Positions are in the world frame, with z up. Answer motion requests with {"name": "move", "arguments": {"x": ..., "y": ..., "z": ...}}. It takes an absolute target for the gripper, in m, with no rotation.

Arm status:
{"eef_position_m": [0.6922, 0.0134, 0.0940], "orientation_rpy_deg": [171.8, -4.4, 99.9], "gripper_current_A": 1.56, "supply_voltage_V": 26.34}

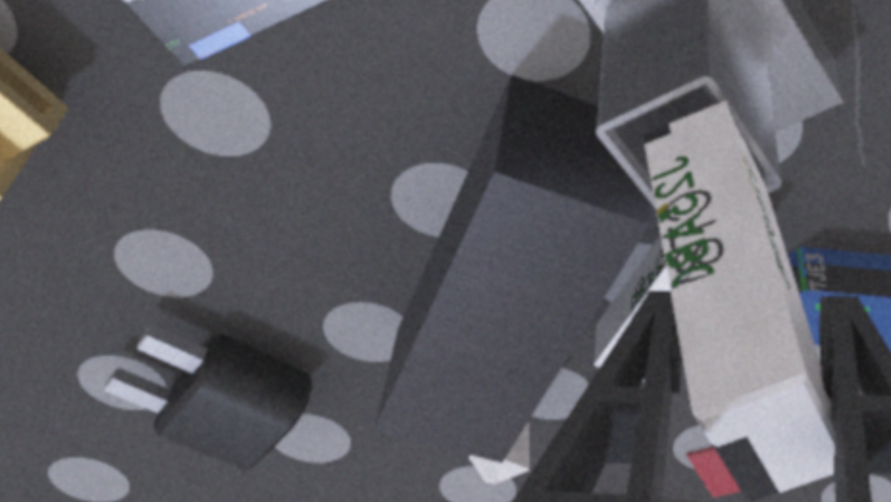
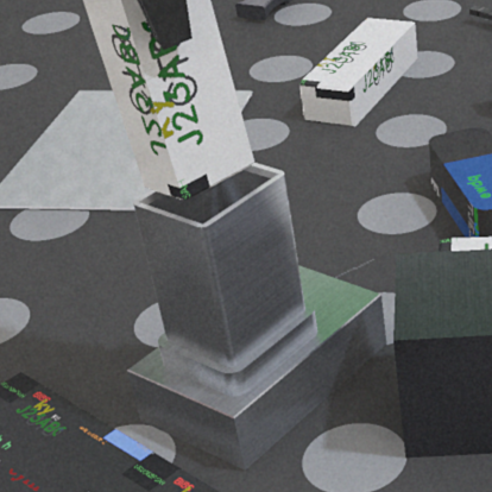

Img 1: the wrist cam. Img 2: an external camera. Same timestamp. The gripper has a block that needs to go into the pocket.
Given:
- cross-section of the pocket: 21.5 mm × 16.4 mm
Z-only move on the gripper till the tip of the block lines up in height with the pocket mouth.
{"name": "move", "arguments": {"x": 0.6922, "y": 0.0134, "z": 0.0924}}
